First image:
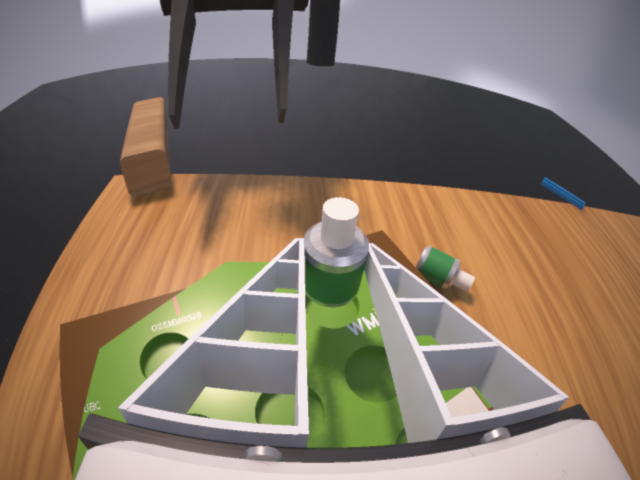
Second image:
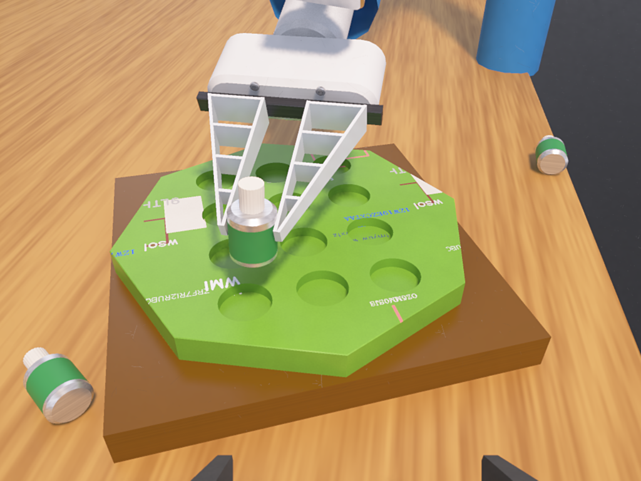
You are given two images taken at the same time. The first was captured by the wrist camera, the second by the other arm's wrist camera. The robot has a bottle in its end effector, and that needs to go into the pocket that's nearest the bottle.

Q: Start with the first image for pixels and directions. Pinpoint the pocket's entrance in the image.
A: [331, 304]

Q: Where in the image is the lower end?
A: [330, 286]

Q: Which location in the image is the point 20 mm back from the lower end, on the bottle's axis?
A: [335, 250]

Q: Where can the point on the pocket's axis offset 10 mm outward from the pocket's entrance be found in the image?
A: [334, 290]

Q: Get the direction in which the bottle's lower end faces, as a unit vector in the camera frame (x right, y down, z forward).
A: [-0.06, 0.71, 0.70]

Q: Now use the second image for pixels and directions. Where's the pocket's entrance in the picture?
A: [245, 301]

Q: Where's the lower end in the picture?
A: [253, 255]

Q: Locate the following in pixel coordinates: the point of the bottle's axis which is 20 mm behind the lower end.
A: [252, 219]

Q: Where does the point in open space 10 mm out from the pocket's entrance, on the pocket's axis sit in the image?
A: [243, 285]

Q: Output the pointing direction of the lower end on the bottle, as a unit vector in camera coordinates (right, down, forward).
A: [-0.05, 0.80, 0.60]

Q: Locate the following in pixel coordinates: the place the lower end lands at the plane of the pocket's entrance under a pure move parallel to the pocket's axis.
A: [256, 291]

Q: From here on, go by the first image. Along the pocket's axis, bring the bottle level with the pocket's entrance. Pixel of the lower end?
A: [324, 318]

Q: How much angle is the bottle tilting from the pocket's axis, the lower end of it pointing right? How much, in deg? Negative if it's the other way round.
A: 2

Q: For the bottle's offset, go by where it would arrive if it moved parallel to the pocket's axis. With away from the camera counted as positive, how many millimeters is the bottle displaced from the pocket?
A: -8 mm

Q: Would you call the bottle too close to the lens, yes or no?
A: Yes

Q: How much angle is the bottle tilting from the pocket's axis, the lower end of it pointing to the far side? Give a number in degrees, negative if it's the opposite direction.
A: 1

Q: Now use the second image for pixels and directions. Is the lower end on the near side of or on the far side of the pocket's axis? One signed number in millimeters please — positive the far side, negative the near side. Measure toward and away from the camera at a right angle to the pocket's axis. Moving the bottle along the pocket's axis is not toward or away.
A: 6
